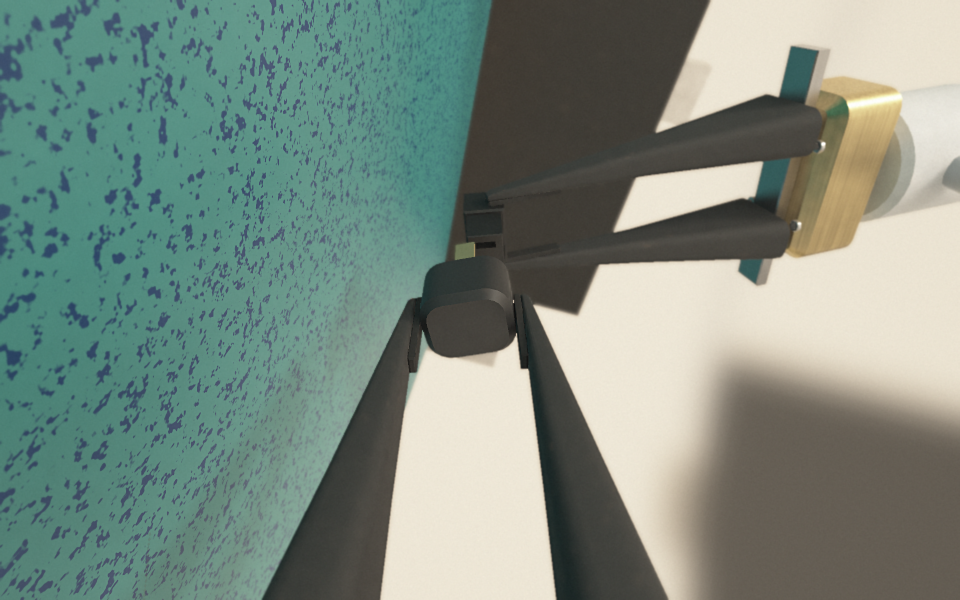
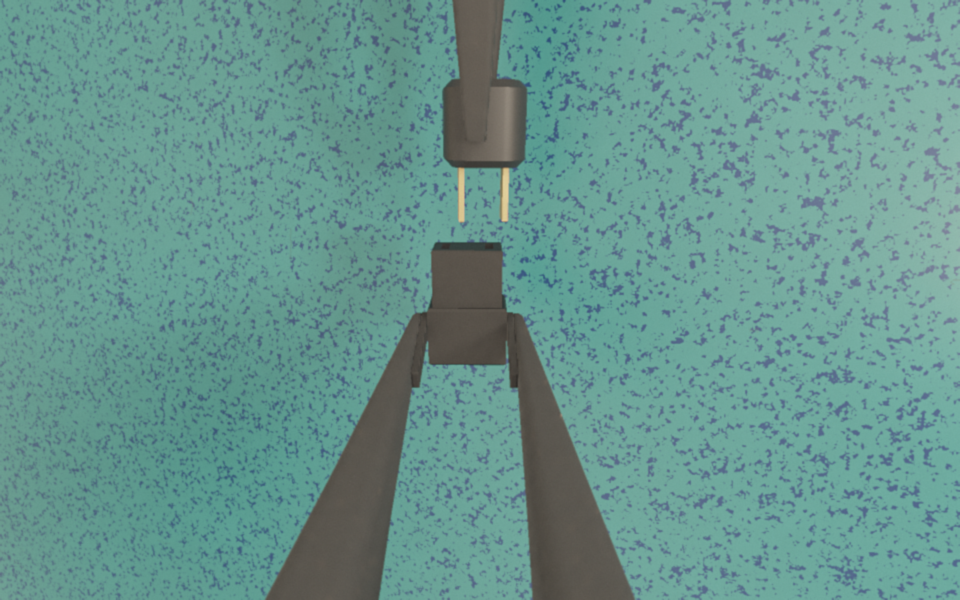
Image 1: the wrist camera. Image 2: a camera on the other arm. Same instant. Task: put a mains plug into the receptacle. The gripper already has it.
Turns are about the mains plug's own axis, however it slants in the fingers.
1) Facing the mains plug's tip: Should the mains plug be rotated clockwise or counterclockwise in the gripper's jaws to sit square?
counterclockwise
